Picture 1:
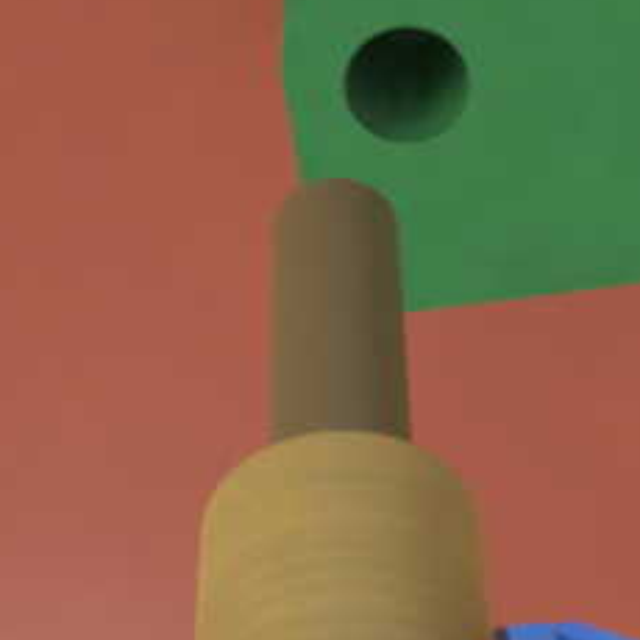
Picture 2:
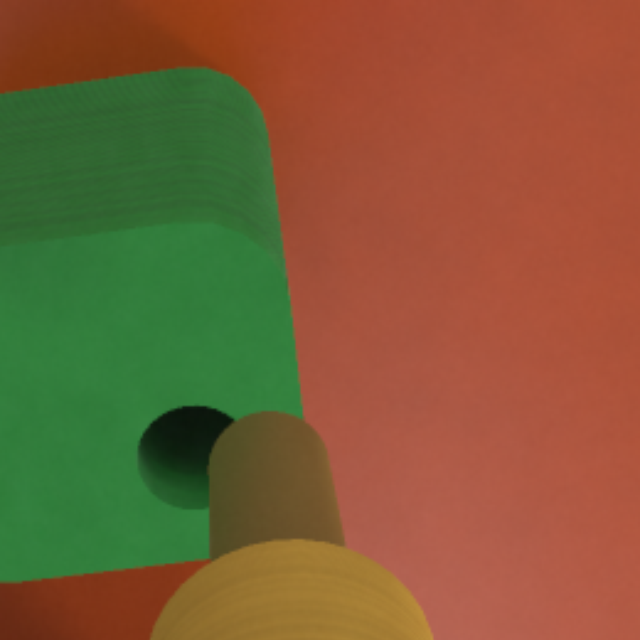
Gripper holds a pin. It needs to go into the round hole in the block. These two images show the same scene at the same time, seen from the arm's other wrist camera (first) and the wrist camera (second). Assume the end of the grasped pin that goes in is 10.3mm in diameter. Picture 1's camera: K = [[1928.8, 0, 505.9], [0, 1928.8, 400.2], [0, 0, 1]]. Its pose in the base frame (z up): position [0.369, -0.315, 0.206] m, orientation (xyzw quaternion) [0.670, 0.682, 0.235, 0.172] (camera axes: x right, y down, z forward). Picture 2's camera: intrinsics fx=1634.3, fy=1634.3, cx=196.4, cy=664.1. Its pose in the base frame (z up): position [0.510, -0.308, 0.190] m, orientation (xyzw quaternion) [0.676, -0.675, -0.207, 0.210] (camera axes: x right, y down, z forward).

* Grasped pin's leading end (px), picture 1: [336, 230]
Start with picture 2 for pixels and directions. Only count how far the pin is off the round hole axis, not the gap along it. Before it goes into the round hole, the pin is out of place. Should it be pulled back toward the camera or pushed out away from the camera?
Pushed out
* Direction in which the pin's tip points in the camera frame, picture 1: [-0.08, -0.64, 0.76]
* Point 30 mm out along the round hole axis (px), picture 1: [421, 254]
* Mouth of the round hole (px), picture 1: [406, 86]
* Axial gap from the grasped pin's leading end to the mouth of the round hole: 14.4 mm
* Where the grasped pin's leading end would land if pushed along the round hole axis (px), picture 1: [335, 152]
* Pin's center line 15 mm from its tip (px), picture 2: [276, 540]
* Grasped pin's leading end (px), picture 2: [269, 468]
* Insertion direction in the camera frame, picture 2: [0.00, -0.56, 0.83]
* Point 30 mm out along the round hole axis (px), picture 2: [195, 632]
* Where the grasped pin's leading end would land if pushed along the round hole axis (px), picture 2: [262, 396]
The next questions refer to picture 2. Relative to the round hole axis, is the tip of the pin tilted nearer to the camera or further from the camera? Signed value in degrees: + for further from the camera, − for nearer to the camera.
6
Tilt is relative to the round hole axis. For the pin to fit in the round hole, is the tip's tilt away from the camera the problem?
Yes
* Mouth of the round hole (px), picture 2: [194, 458]
